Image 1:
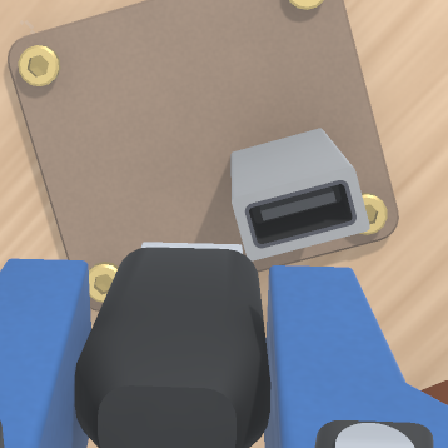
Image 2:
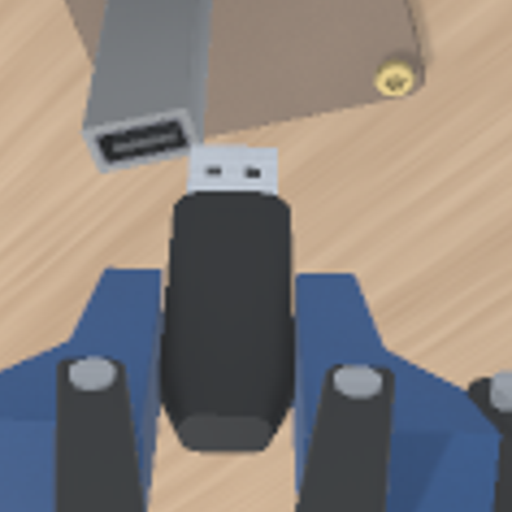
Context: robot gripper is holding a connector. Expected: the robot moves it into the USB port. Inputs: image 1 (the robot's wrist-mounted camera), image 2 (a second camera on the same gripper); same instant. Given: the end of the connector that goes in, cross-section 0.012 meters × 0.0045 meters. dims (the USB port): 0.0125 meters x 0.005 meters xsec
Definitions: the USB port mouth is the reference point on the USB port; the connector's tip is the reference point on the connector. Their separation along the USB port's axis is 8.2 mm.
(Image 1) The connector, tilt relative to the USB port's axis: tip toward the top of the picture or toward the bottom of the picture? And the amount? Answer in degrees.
0°
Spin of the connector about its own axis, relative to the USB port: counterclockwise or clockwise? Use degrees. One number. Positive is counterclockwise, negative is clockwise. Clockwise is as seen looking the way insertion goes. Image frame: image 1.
-17
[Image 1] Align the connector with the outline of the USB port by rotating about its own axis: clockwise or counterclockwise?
counterclockwise
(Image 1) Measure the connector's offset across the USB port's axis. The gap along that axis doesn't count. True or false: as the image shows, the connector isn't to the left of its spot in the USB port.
False
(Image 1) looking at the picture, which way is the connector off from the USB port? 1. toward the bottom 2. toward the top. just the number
1
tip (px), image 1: [191, 260]
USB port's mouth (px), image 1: [300, 214]
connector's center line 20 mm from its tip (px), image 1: [184, 313]
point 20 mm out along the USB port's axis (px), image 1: [314, 253]
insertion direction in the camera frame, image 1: [0.07, -0.15, 0.99]
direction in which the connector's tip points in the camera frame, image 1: [0.07, -0.15, 0.99]
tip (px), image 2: [233, 157]
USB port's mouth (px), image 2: [141, 141]
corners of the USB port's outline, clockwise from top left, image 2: [95, 137], [177, 119], [187, 145], [107, 162]
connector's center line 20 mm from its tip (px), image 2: [230, 260]
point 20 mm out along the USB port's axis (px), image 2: [129, 237]
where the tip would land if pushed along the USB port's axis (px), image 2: [235, 120]
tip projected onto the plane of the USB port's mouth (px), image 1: [194, 244]
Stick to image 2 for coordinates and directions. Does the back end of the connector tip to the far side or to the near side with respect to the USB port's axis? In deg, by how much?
0°
